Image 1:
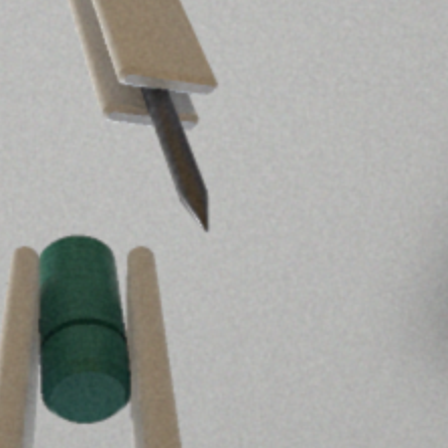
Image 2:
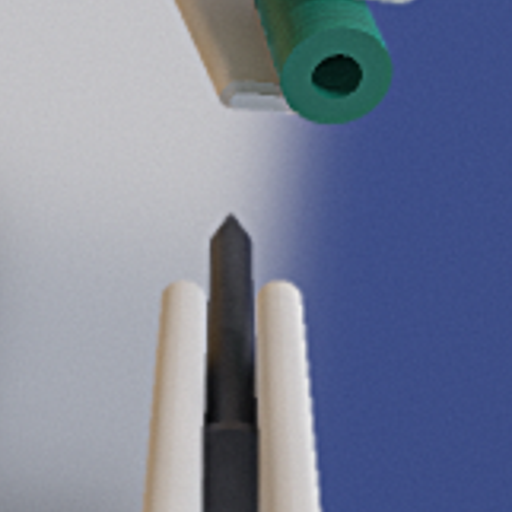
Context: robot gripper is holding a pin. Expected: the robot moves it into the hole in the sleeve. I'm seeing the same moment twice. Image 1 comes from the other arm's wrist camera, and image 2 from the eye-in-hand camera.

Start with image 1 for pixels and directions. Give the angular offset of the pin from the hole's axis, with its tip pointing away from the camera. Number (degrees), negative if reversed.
11
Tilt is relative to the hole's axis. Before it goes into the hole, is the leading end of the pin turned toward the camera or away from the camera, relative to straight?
away
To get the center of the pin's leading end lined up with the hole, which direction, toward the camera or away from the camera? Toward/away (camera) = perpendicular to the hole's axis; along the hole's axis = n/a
away
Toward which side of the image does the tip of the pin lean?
Right
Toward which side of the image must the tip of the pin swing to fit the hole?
Left
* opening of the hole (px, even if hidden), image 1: (76, 266)
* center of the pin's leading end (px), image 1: (206, 230)
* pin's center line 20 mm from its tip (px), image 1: (171, 135)
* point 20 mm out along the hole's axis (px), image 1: (69, 183)
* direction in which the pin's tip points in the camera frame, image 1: [0.18, 0.63, -0.76]
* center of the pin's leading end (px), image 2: (230, 215)
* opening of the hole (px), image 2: (336, 76)
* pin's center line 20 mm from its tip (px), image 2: (230, 315)
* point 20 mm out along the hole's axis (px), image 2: (380, 192)
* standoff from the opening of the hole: 0.2 mm
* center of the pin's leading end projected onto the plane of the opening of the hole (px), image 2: (230, 214)
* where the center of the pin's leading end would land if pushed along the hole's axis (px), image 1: (206, 231)
